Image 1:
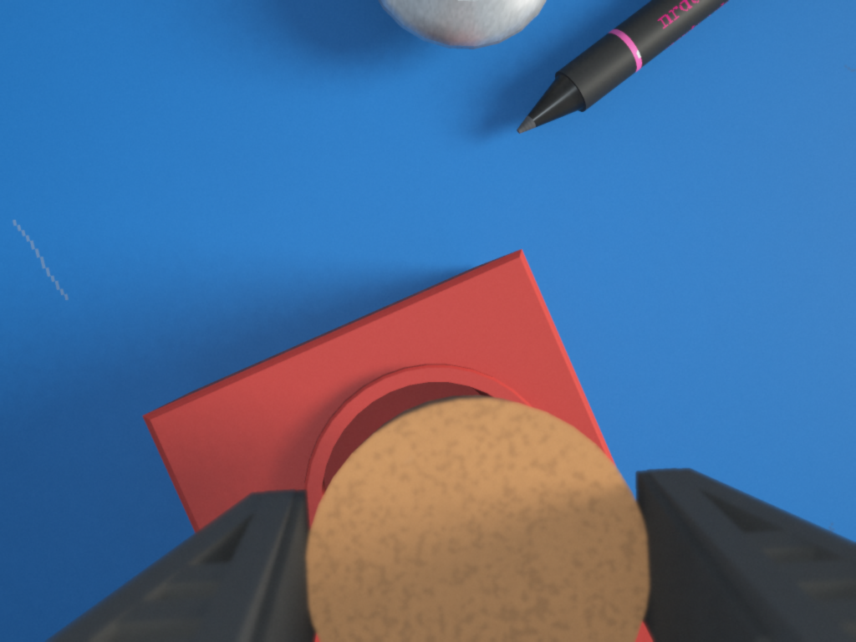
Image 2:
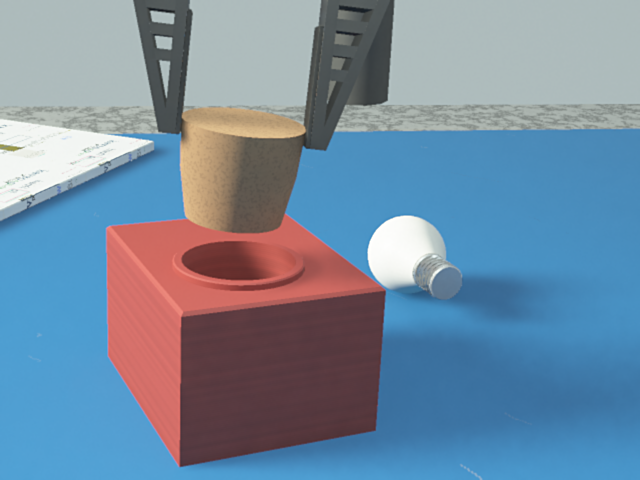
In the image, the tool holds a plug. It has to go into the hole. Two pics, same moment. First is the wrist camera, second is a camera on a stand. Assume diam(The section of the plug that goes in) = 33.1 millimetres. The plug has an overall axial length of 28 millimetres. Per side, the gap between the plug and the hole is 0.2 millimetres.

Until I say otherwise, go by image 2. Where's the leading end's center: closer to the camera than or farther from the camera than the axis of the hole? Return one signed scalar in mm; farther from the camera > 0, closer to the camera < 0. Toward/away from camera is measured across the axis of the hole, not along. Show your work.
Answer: Image 2: leading end at (233, 217), hole at (238, 259)
Image 1: leading end at (462, 509), hole at (436, 496)
Let g be the gap along the axis, d the offset away from image 2's camera, and s the offset to the right in image 2
s ≈ -1.9 mm
In image 2 it looks 12.0 mm out along the axis: 0.94 g + 0.35 d = 12.0
In image 1 it looks 3.2 mm out along the axis: 0.22 g + 0.86 d - 0.46 s = 3.2
Solving: g = 13.0 mm, d = -0.6 mm
Answer: -0.6
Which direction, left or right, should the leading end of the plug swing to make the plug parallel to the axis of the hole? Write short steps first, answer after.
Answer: Leading end at (233, 217)
20 mm back along its center line: (240, 150)
If it were straight, that would be at (235, 150)
The difference has a component of 5.9 px right
At about 3.55 px/mm, that's 5.9 / 3.55 = 1.7 mm
Its tail end leans asin(1.7 / 20) = 5° that way, so its leading end points left
Answer: right
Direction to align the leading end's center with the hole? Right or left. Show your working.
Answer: Leading end at (233, 217), hole at (238, 259)
Gap along the axis ≈ 13.0 mm
Pushed straight in, it lands at (232, 260)
Its miss has a component of 6.6 px left
Scale that way ≈ 3.43 px/mm
Offset = 6.6 / 3.43 = 1.9 mm
Answer: right
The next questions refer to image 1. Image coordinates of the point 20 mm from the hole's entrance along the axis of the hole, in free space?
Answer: (455, 526)
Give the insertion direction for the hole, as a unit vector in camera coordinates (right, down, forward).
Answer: [-0.11, 0.01, 0.99]
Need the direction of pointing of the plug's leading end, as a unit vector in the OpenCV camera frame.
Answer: [-0.02, -0.01, 1.00]
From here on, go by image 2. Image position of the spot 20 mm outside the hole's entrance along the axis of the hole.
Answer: (240, 194)
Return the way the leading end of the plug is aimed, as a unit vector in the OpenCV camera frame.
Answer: [-0.13, 0.94, 0.31]
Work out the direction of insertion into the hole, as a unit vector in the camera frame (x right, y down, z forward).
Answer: [-0.05, 0.94, 0.33]
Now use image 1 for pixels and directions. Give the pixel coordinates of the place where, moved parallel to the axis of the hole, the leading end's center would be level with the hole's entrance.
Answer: (449, 491)
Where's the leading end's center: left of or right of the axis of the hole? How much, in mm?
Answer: right, 1.9 mm
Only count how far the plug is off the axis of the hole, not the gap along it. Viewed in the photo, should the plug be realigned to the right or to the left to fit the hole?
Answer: Left
